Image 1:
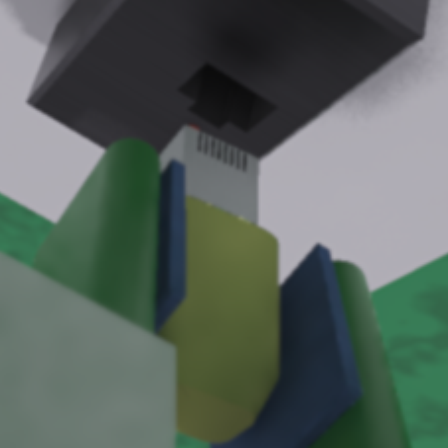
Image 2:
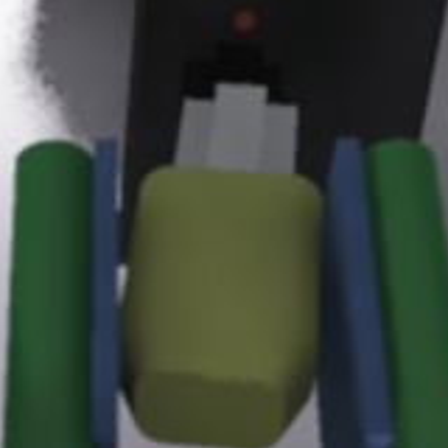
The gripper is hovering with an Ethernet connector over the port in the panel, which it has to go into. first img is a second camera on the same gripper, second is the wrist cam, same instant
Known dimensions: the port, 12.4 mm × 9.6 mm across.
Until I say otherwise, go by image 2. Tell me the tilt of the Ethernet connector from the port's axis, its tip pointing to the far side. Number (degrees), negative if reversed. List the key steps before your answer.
Tip at [239, 127]
30 mm back along its center line: [218, 320]
If it were straight, that would be at [251, 281]
The difference has a component of 38.9 px to the far side
At about 9.35 px/mm, that's 38.9 / 9.35 = 4.2 mm
Its back end leans asin(4.2 / 30) = 8° that way, so its tip points to the near side
So: -8
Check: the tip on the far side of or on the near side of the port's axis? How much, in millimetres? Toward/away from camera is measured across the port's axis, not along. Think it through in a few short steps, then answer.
Image 2: tip at [239, 127], port at [236, 92]
Image 1: tip at [209, 155], port at [227, 98]
Let g be the gap along the axis, d the offset away from image 2's camera, and s the offset to the right in image 2
s ≈ 0.1 mm
In image 2 it looks 3.7 mm out along the axis: 0.43 g + 0.9 d = 3.7
In image 1 it looks 7.9 mm out along the axis: 0.73 g - 0.66 d - 0.19 s = 7.9
Solving: g = 10.2 mm, d = -0.7 mm
So: Near side, 0.7 mm
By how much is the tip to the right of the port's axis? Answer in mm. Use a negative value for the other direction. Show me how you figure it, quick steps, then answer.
Tip at [239, 127], port at [236, 92]
Gap along the axis ≈ 10.3 mm
Pushed straight in, it lands at [236, 86]
Its miss has a component of 1.2 px right
Scale that way ≈ 9.02 px/mm
Offset = 1.2 / 9.02 = 0.1 mm
So: 0.1
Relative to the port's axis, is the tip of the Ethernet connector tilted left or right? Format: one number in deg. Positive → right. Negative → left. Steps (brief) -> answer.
Tip at [239, 127]
30 mm back along its center line: [218, 320]
If it were straight, that would be at [251, 281]
The difference has a component of 35.3 px left
At about 11.25 px/mm, that's 35.3 / 11.25 = 3.1 mm
Its back end leans asin(3.1 / 30) = 6° that way, so its tip points right
So: 6
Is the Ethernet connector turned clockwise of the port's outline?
No.
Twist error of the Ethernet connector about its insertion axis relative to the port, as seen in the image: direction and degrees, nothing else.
counterclockwise 4°
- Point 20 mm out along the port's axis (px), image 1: [198, 208]
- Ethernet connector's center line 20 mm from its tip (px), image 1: [202, 268]
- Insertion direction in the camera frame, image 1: [0.29, -0.82, 0.50]
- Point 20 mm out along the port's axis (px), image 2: [242, 178]
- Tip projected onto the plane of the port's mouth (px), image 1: [223, 101]
